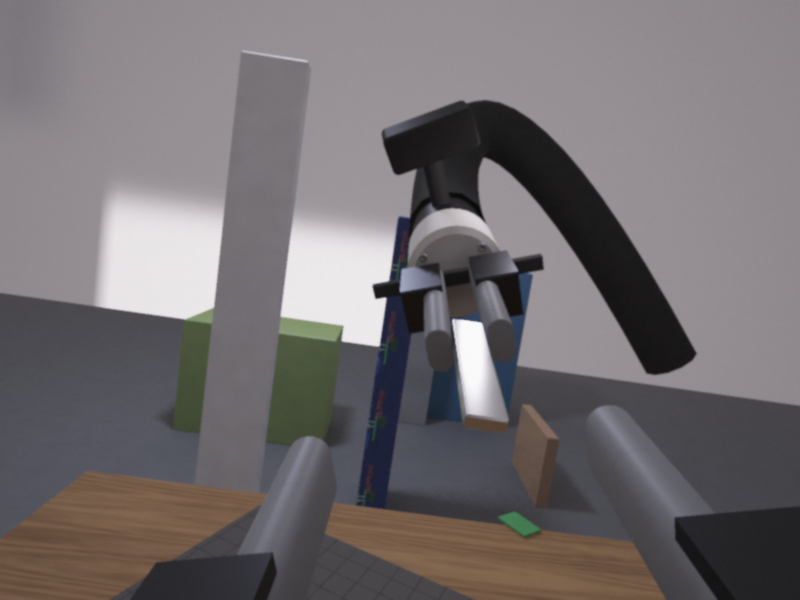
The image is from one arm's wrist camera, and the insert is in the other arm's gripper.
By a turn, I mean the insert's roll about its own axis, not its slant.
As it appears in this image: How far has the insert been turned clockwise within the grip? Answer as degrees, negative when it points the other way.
20
